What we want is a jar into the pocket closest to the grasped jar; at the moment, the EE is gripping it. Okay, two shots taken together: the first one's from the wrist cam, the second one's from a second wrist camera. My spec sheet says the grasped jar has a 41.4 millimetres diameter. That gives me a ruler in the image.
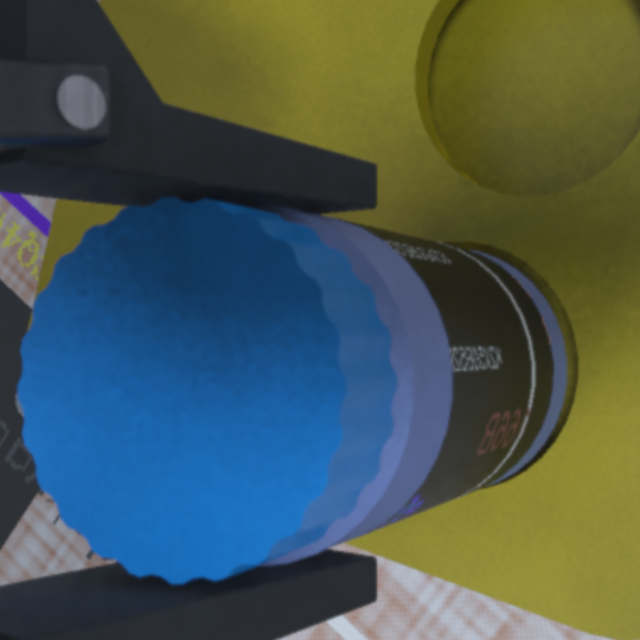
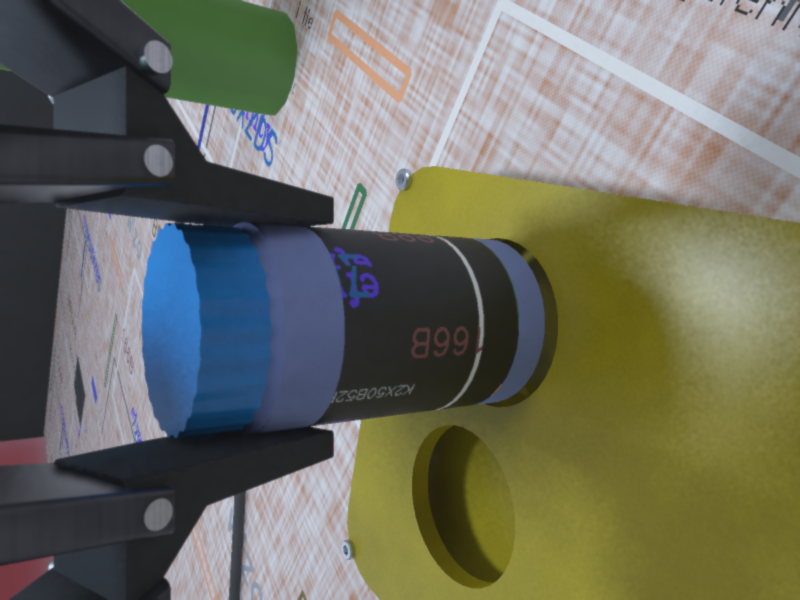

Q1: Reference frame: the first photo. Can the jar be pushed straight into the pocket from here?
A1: Yes. It's lined up and straight, so push it straight in.

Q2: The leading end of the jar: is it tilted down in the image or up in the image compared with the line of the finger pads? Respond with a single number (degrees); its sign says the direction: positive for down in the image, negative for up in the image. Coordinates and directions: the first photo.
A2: 0.2
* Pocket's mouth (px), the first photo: (456, 366)
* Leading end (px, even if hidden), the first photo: (454, 369)
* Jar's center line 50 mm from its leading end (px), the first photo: (315, 379)
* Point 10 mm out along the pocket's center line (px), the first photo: (435, 367)
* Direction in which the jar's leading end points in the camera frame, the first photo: [0.33, 0.00, 0.95]
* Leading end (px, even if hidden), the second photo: (488, 320)
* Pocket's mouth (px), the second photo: (492, 322)
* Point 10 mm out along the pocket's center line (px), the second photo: (463, 323)
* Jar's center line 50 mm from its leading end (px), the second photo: (314, 325)
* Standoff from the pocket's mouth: 0.0014 m
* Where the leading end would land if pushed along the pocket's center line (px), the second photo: (492, 320)
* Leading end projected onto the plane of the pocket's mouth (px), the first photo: (456, 369)
